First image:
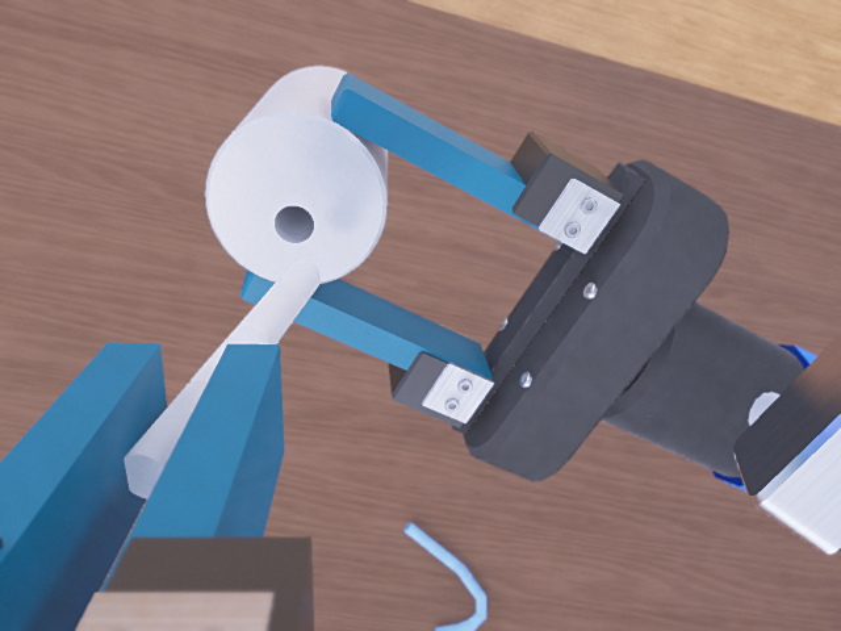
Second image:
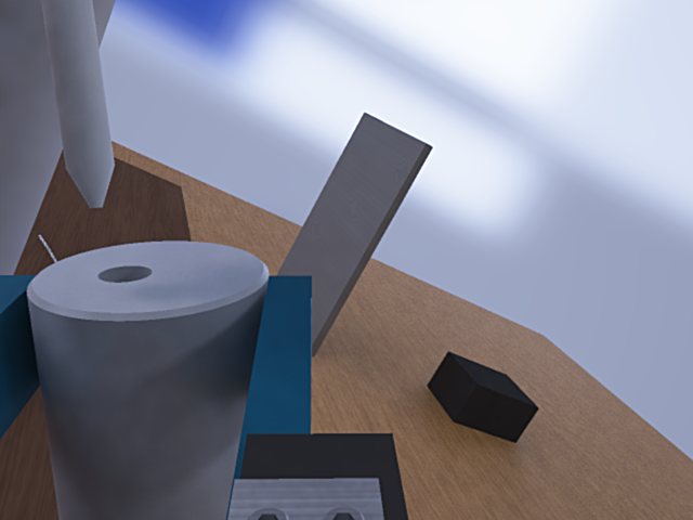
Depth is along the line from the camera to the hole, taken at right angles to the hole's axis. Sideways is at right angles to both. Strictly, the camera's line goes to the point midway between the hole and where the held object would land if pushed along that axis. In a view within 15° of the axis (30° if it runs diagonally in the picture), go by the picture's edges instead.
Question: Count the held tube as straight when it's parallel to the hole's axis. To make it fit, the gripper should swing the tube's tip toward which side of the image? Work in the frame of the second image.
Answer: Left
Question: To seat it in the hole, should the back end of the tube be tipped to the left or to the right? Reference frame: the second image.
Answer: right
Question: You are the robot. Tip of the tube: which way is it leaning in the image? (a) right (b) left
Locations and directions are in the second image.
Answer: a
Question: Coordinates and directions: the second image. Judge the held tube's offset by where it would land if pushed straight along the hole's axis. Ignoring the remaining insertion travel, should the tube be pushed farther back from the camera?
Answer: Yes.
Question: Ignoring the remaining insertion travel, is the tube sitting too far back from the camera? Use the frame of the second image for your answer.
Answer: No.
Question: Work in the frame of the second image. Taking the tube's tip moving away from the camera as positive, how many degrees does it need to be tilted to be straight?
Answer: 12°
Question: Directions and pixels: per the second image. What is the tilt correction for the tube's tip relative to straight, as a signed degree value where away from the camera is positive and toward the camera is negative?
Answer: +12°
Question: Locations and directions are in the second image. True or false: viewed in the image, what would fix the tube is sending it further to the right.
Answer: True
